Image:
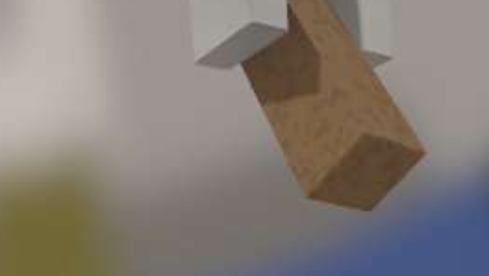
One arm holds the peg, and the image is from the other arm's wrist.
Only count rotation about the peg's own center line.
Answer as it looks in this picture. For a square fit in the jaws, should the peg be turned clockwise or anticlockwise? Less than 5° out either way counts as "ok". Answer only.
anticlockwise
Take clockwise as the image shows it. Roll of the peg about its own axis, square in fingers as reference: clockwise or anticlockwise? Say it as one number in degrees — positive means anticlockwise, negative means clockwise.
-7.8
